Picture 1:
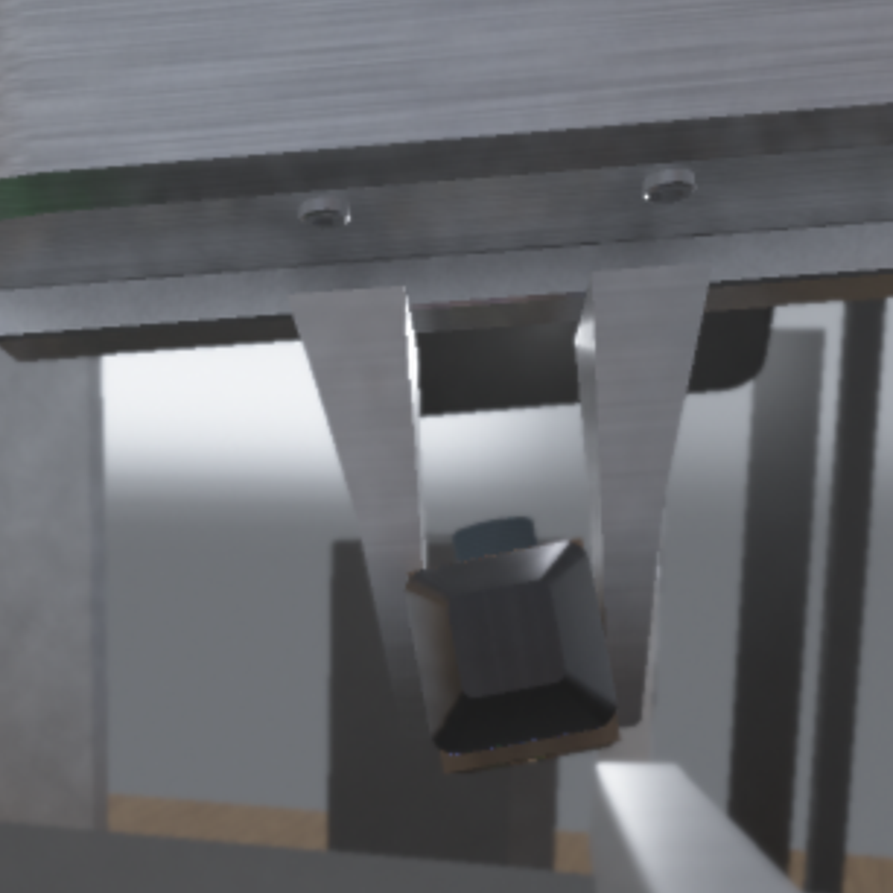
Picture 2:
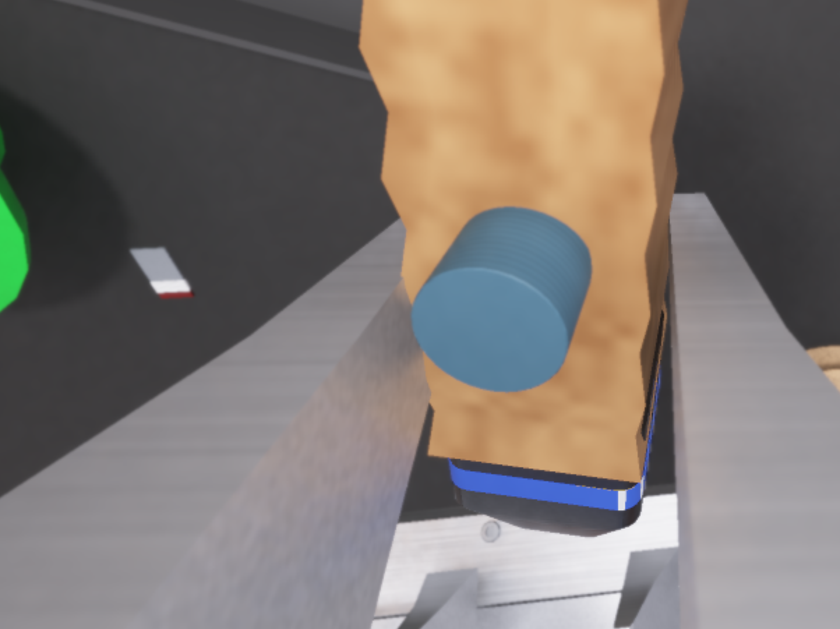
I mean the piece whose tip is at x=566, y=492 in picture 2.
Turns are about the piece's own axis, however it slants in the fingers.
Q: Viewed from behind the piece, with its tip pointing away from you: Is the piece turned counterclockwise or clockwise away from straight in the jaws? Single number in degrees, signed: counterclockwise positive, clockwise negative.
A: -7

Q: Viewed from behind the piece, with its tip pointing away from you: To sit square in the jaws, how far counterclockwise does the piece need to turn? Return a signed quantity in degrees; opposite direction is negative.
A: 7

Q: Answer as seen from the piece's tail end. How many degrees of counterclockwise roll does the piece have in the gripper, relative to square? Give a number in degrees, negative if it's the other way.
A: -7
